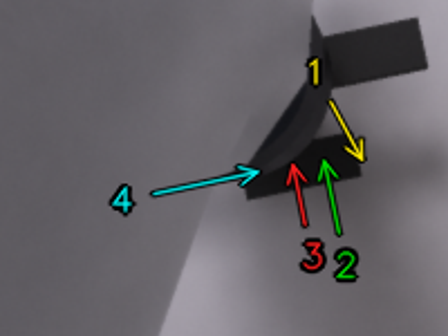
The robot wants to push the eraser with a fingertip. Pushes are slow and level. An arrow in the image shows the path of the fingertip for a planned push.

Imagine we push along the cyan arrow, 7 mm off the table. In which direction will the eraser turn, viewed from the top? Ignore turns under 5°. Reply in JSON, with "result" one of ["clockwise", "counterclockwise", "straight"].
{"result": "straight"}
